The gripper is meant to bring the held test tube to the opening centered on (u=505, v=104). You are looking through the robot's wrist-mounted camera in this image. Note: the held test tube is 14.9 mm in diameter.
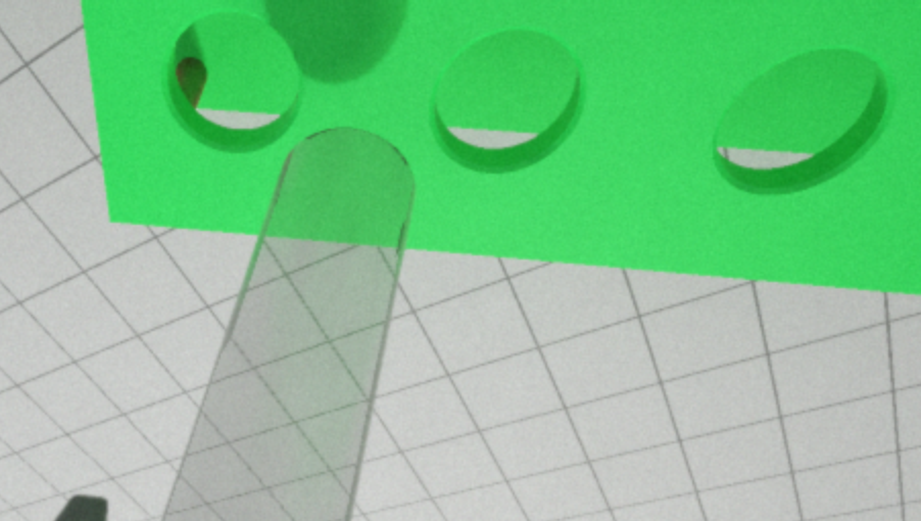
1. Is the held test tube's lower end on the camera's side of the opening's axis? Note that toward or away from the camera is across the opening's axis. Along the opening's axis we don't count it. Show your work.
Tip at x=347, y=184, opening at x=505, y=104
Gap along the axis ≈ 11.8 mm
Pushed straight in, it lands at x=354, y=129
Its miss has a component of 14.9 px away from the camera
Scale that way ≈ 8.44 px/mm
Offset = 14.9 / 8.44 = 1.8 mm
So: No

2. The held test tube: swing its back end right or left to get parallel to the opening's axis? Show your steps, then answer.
Tip at x=347, y=184
30 mm back along its center line: x=292, y=390
If it were straight, that would be at x=322, y=373
The difference has a component of 32.0 px left
At about 11.2 px/mm, that's 32.0 / 11.2 = 2.9 mm
Its back end leans asin(2.9 / 30) = 6° that way, so its tip points right
So: Right

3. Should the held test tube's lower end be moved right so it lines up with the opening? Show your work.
Tip at x=347, y=184, opening at x=505, y=104
Gap along the axis ≈ 11.8 mm
Pushed straight in, it lands at x=354, y=129
Its miss has a component of 150.6 px left
Scale that way ≈ 8.98 px/mm
Offset = 150.6 / 8.98 = 16.8 mm
So: Yes

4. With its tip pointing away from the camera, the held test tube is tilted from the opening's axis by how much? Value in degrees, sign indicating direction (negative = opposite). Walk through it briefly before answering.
Tip at x=347, y=184
30 mm back along its center line: x=292, y=390
If it were straight, that would be at x=322, y=373
The difference has a component of 18.6 px away from the camera
At about 8.28 px/mm, that's 18.6 / 8.28 = 2.2 mm
Its back end leans asin(2.2 / 30) = 4° that way, so its tip points towards the camera
So: -4
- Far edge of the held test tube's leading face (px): x=350, y=234
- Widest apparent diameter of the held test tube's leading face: 123 px
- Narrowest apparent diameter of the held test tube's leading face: 105 px
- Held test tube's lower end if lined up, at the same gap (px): x=510, y=161
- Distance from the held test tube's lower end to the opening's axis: 16.9 mm
